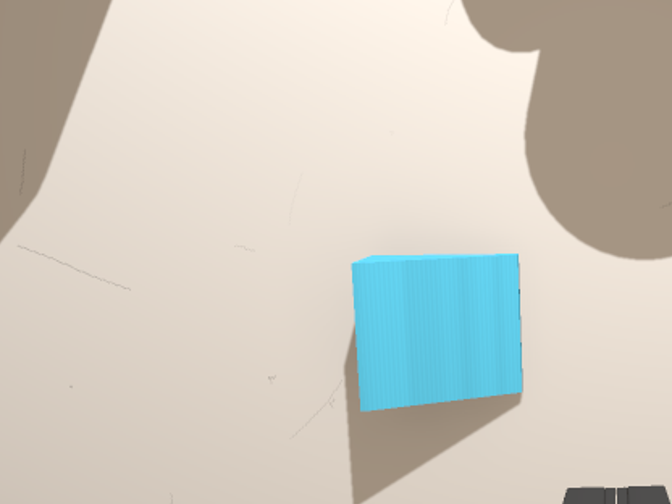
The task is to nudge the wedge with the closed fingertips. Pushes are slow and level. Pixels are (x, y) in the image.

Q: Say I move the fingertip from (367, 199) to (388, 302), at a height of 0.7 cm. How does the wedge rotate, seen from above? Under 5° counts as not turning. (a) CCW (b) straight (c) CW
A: a
